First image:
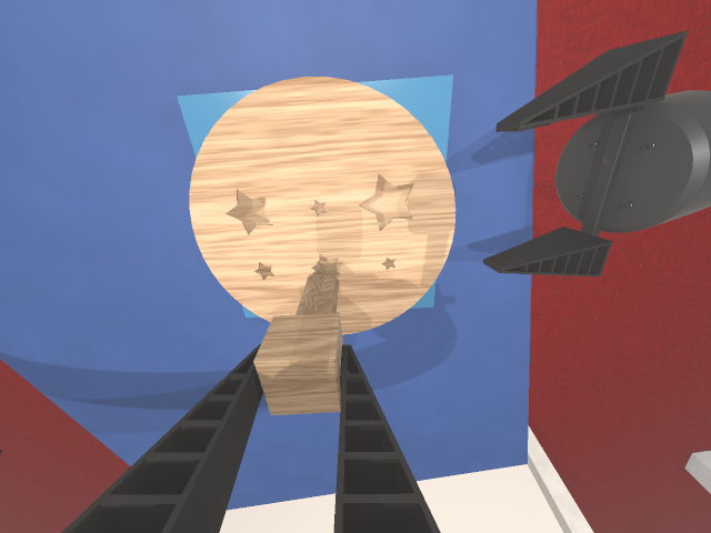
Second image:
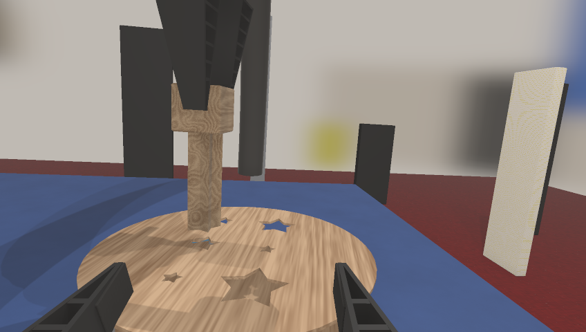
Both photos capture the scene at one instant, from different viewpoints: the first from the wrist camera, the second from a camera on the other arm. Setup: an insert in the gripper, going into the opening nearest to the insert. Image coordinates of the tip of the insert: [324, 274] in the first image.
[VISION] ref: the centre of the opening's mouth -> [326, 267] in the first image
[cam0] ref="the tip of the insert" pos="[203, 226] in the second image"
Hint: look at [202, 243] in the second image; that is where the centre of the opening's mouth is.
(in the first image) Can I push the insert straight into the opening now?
Yes. It's lined up and straight, so push it straight in.
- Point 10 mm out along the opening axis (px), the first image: [325, 273]
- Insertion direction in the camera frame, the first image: [-0.01, -0.44, 0.90]
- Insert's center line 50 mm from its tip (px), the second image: [203, 159]
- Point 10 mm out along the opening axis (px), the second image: [202, 230]
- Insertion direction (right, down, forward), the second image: [-0.06, 0.98, 0.17]
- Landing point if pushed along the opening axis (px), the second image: [202, 242]
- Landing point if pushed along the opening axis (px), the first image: [326, 267]
